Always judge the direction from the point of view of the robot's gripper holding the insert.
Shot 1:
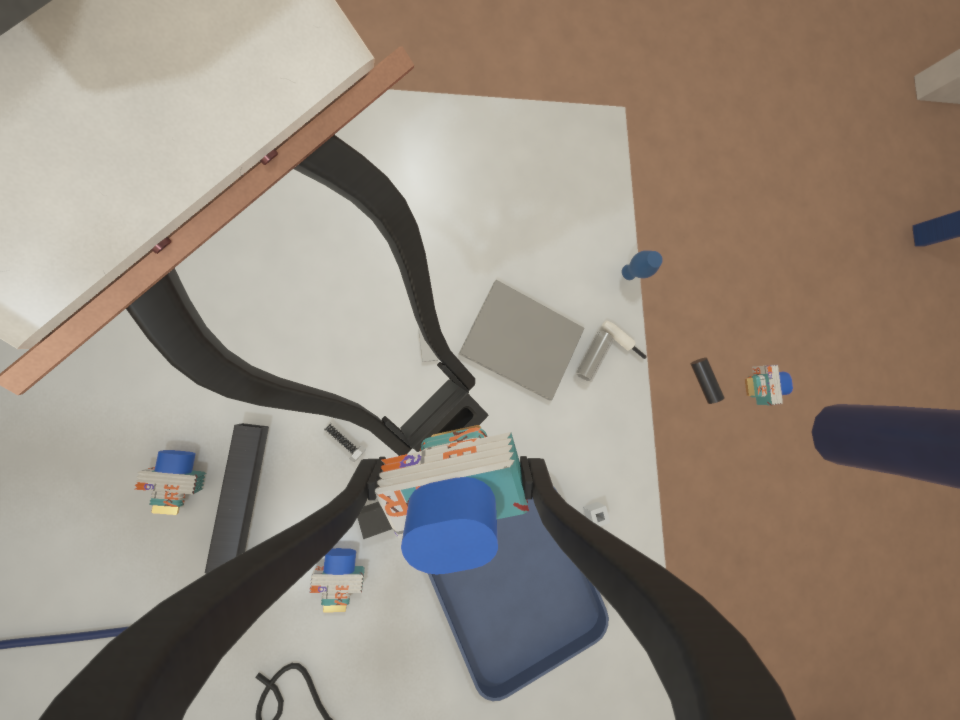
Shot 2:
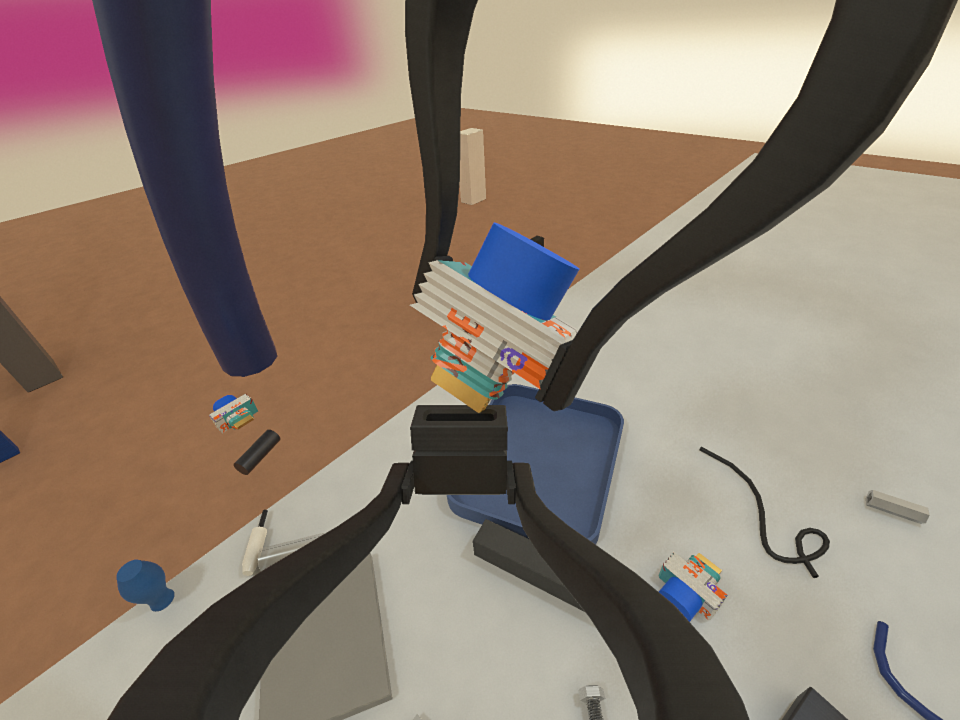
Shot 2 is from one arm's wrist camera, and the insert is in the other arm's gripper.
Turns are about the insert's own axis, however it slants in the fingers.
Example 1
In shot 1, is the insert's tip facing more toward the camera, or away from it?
Away
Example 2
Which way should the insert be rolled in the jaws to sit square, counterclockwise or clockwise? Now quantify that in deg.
14.9 deg clockwise
